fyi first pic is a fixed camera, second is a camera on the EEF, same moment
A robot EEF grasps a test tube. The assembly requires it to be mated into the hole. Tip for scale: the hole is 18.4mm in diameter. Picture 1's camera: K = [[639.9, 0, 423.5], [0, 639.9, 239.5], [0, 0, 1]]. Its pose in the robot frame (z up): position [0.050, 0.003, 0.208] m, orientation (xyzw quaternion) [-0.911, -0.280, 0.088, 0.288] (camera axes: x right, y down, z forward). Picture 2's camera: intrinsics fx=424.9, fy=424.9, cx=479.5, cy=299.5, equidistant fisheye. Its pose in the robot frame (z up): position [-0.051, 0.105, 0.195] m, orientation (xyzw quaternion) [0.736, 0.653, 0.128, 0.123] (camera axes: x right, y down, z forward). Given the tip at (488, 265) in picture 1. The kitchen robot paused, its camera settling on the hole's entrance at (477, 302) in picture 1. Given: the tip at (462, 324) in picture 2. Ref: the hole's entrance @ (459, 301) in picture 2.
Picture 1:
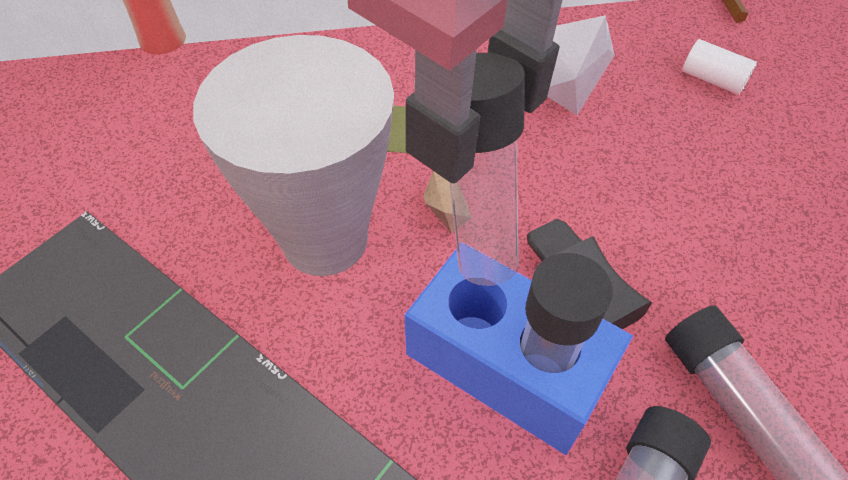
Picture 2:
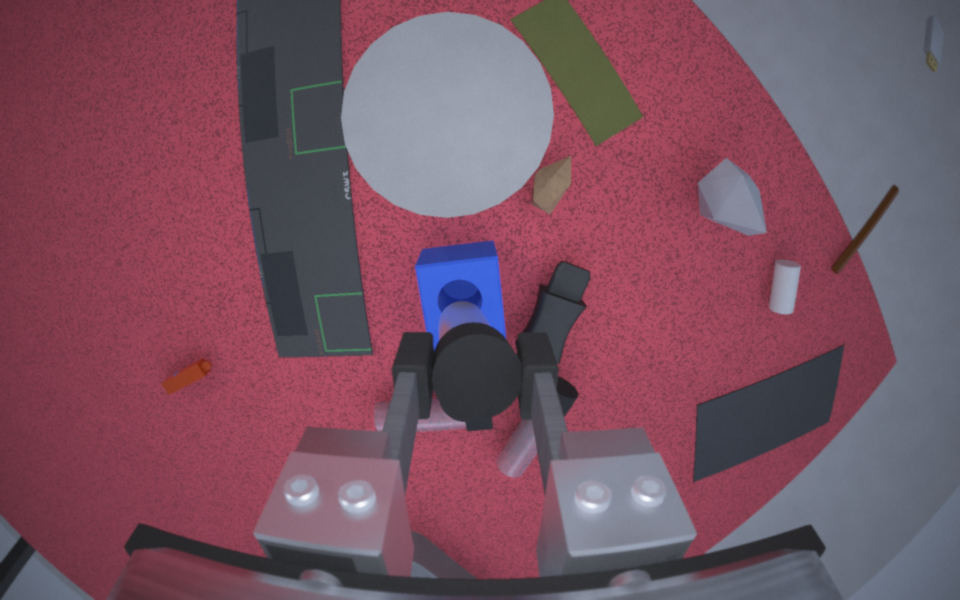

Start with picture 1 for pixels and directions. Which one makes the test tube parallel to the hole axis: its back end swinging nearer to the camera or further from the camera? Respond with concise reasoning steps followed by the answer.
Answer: Tip at (488, 265)
50 mm back along its center line: (479, 117)
If it were straight, that would be at (507, 143)
The difference has a component of 26.5 px further from the camera
At about 3.17 px/mm, that's 26.5 / 3.17 = 8.4 mm
Its back end leans asin(8.4 / 50) = 10° that way, so its tip points nearer to the camera
=> nearer
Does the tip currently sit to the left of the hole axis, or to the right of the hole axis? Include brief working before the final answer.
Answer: Tip at (488, 265), hole at (477, 302)
Gap along the axis ≈ 21.0 mm
Pushed straight in, it lands at (482, 302)
Its miss has a component of 4.9 px to the right
Scale that way ≈ 3.22 px/mm
Offset = 4.9 / 3.22 = 1.5 mm
=> right
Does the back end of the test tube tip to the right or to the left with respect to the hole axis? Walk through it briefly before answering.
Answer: Tip at (488, 265)
50 mm back along its center line: (479, 117)
If it were straight, that would be at (507, 143)
The difference has a component of 31.5 px to the left
At about 4.43 px/mm, that's 31.5 / 4.43 = 7.1 mm
Its back end leans asin(7.1 / 50) = 8° that way, so its tip points to the right
=> left
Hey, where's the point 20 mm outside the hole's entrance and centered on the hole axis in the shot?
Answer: (482, 267)
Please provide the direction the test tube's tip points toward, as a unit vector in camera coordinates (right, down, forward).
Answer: [0.11, 0.72, 0.69]
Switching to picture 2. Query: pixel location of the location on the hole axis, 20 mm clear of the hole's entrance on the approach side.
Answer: (458, 320)
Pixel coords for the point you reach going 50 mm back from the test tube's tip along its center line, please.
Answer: (473, 364)
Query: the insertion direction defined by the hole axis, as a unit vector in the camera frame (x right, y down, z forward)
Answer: [-0.03, -0.35, 0.94]
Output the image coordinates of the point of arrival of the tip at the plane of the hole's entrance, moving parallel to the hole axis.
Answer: (462, 303)
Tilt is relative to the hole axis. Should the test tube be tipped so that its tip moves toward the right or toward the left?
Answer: Its tip should move toward the right.
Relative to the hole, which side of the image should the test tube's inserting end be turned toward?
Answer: Right
